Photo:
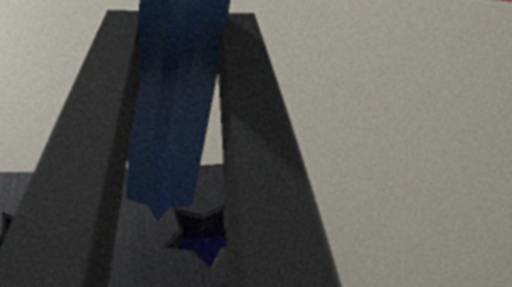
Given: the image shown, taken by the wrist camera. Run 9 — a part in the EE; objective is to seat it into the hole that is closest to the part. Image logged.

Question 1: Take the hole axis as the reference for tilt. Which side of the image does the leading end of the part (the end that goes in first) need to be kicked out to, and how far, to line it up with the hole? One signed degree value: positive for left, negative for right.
-5.0°
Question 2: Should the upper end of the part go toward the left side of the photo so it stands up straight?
Yes
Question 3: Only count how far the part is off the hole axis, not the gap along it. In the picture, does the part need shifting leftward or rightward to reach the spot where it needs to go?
It needs shifting rightward.
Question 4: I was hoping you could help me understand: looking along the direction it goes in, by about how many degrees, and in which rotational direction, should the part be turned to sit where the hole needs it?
7.7° counterclockwise
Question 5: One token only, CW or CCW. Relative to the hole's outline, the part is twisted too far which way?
CW
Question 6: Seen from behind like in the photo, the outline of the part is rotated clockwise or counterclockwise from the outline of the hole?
clockwise
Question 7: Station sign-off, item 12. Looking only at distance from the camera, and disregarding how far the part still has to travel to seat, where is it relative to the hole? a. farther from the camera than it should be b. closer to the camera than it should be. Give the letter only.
a
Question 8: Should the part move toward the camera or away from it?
toward
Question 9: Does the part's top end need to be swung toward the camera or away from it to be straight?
The top end needs to be swung away from the camera.
